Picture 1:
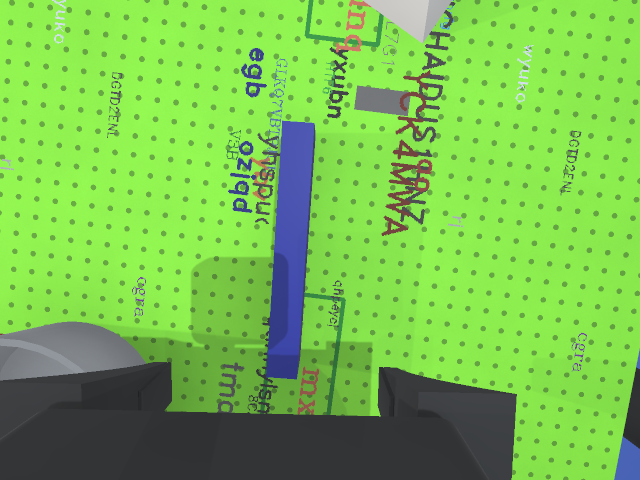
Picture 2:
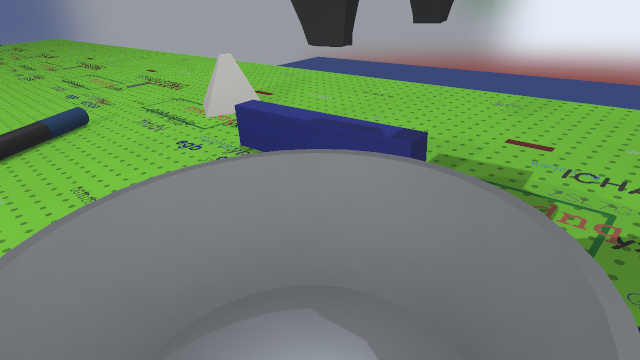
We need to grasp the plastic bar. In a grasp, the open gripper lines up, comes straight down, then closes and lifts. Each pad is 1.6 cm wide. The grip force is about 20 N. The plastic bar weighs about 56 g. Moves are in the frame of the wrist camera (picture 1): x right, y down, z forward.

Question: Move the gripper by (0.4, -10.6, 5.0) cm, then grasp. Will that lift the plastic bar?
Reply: Yes
